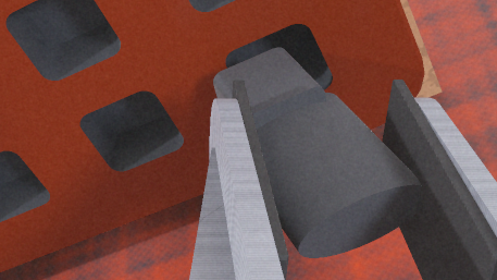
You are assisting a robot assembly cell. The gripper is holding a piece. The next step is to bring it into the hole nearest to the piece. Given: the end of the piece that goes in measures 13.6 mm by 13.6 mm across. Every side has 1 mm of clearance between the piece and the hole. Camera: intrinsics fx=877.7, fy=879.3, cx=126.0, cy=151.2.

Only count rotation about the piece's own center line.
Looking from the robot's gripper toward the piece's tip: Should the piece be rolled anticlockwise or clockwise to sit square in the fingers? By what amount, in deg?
clockwise, 17°
